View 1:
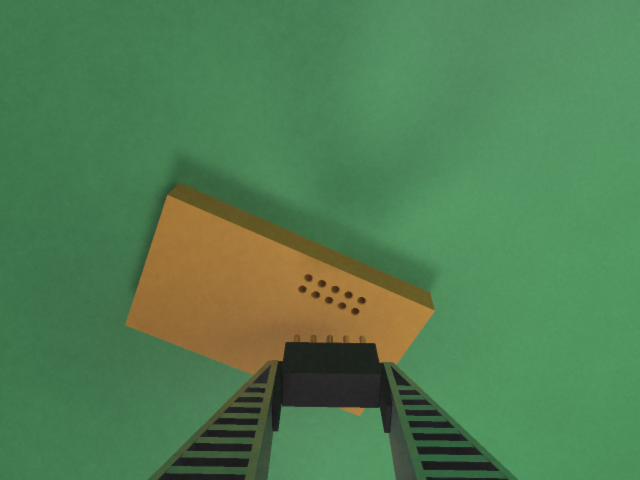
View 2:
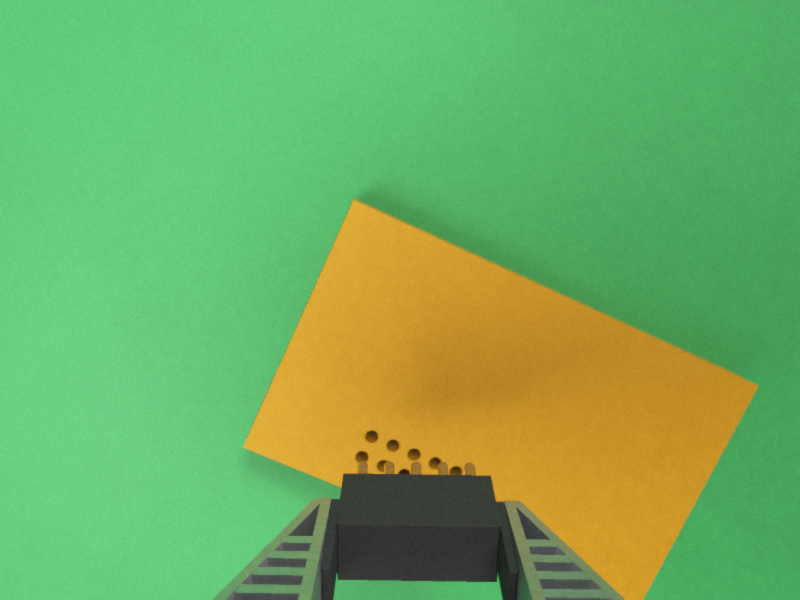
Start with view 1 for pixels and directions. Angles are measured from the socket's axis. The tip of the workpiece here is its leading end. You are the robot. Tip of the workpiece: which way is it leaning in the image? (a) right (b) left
b
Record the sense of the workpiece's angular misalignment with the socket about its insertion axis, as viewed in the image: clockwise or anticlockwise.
anticlockwise
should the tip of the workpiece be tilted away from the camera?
no
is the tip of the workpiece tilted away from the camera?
yes
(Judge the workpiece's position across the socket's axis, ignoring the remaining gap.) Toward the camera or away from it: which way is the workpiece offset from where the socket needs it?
Away
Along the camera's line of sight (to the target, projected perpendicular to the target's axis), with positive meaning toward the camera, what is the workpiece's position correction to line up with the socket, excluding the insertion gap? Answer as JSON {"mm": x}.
{"mm": 5}
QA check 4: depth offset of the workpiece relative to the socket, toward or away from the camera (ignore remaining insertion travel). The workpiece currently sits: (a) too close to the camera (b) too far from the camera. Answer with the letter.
b
